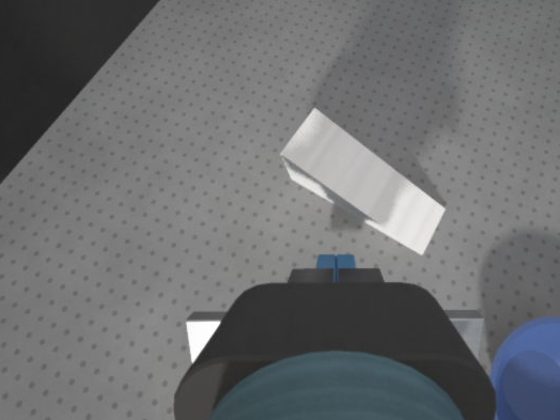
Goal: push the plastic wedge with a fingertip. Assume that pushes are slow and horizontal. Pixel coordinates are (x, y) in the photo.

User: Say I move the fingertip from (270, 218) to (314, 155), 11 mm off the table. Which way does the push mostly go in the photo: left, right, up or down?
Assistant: up

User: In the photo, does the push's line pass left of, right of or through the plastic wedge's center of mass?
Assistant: Left of it

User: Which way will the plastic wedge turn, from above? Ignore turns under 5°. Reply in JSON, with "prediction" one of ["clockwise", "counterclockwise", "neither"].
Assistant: {"prediction": "clockwise"}
